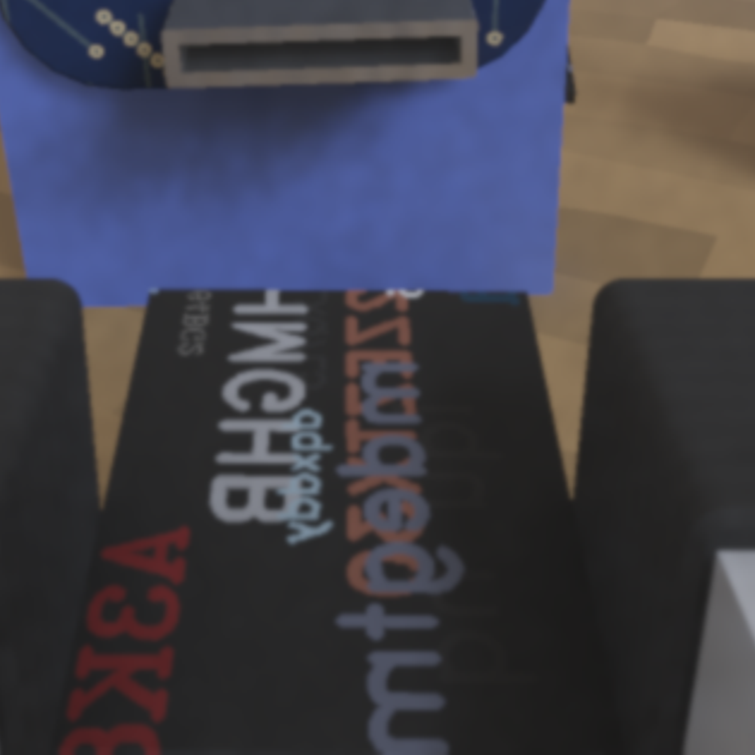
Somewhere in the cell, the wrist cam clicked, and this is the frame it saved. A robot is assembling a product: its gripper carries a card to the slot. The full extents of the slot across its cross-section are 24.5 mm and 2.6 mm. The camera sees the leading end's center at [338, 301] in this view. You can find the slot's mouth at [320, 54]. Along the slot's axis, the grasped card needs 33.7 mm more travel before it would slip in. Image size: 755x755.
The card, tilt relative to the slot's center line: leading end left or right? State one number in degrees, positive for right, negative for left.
0

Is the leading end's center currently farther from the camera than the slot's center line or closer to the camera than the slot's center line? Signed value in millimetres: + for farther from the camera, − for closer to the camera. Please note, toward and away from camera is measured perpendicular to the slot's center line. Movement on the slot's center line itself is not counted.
3.6

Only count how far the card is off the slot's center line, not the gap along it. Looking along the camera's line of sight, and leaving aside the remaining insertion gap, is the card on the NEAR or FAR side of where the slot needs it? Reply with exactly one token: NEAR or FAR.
FAR

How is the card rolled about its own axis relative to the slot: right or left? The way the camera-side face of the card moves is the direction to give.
Right

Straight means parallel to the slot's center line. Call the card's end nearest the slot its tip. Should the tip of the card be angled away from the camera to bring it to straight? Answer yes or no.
yes
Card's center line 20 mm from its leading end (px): [337, 546]
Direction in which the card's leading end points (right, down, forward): [0.01, -0.53, 0.85]
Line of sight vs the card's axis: 38°
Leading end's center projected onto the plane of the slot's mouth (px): [336, 92]
